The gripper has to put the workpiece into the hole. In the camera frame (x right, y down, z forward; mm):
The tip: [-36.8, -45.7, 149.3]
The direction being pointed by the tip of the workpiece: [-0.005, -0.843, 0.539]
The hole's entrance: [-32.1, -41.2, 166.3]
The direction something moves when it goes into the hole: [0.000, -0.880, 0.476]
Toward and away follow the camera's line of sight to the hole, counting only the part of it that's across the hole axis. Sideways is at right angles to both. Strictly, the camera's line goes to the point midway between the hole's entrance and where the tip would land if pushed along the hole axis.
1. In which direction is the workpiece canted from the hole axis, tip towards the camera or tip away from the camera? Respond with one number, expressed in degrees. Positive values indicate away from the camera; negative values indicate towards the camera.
4
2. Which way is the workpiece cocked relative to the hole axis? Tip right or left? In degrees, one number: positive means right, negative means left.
1
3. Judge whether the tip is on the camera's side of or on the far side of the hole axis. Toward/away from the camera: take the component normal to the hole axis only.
camera's side
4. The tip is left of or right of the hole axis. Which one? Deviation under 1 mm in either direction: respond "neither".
left
